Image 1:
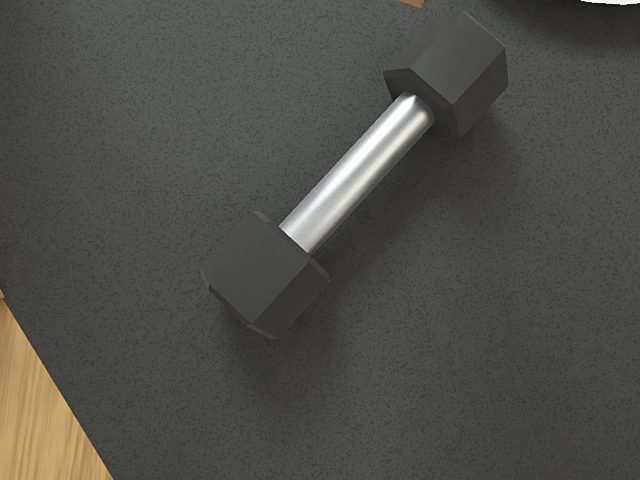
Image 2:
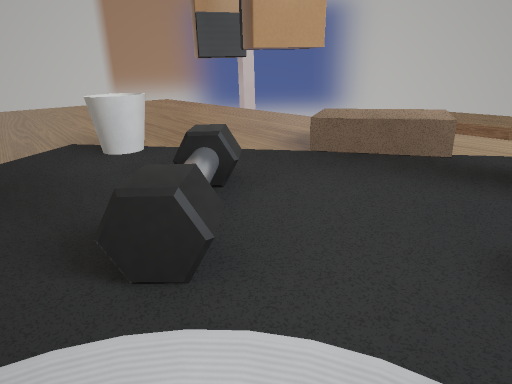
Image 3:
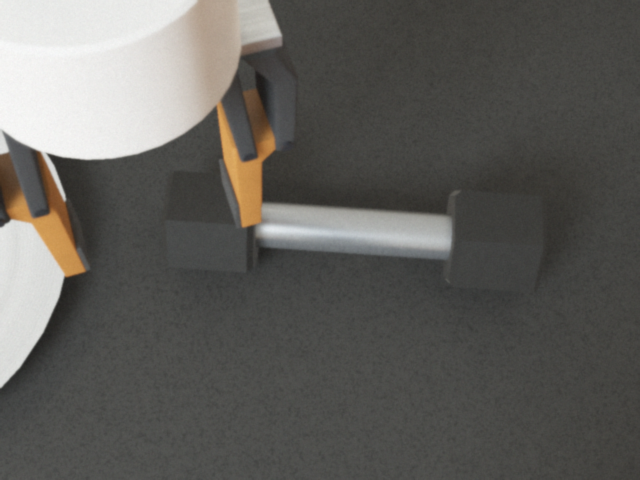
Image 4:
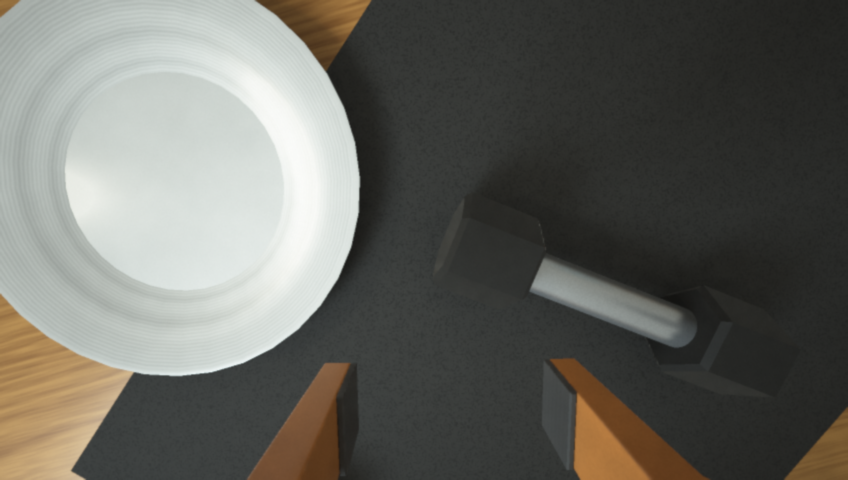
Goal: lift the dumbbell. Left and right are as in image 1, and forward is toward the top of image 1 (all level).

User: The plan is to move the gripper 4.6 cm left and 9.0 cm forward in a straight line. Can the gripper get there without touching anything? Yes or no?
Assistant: Yes
